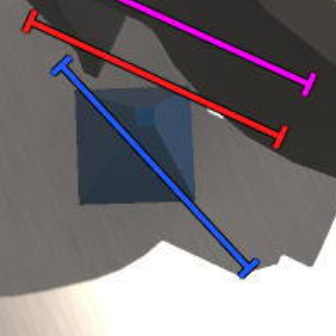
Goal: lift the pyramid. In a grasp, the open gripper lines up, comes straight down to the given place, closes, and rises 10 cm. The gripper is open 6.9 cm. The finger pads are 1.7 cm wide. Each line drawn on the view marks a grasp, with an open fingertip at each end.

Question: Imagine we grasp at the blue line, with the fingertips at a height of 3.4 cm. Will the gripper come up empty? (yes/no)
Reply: no
